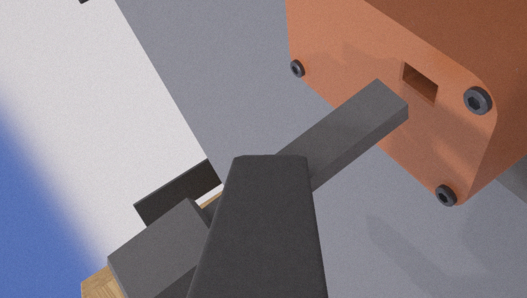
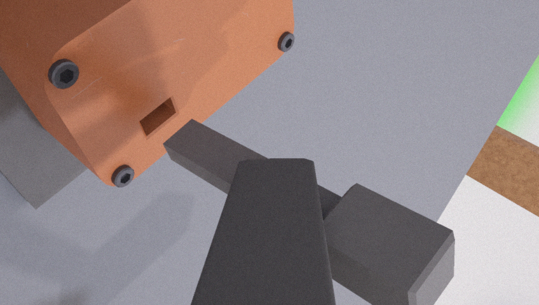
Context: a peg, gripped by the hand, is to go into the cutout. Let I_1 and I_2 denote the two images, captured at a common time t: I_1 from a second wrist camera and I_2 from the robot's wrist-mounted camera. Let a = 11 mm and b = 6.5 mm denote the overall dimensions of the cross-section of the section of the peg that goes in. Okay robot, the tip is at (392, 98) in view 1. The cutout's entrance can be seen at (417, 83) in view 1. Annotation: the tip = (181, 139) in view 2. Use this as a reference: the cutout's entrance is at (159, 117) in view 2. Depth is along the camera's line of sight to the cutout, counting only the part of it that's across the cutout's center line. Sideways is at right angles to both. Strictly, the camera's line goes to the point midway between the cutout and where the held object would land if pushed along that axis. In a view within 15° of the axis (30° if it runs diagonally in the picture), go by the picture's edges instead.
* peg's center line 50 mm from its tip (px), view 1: (230, 221)
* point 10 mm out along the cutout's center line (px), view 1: (388, 102)
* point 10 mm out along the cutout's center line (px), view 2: (182, 135)
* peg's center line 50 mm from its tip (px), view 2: (322, 219)
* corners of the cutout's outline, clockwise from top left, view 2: (140, 122), (171, 97), (177, 113), (147, 137)
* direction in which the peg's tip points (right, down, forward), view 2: [-0.72, -0.37, 0.59]
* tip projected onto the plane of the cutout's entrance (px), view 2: (159, 122)
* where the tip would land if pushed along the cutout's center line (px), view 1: (420, 79)
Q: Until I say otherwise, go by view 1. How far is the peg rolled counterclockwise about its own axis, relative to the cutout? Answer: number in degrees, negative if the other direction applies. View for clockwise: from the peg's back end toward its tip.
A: 0
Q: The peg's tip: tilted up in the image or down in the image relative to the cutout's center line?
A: up
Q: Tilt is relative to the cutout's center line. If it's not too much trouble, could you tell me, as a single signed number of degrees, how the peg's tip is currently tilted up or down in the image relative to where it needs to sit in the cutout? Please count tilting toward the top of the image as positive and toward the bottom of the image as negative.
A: +3°
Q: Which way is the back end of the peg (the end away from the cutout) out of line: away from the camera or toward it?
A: Away from the camera
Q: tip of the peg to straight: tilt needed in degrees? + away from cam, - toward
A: +10°
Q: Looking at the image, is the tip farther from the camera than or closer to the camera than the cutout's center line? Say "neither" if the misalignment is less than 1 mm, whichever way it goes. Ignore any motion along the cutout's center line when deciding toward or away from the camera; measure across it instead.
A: closer
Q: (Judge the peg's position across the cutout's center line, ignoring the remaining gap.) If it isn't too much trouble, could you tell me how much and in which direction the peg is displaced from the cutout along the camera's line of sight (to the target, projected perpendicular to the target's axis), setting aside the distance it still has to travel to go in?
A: 1.8 mm toward the camera
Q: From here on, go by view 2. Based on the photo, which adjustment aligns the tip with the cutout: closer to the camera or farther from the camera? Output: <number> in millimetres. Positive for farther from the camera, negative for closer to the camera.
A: -1.4
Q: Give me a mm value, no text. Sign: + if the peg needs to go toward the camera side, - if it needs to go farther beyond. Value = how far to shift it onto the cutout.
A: 1.4
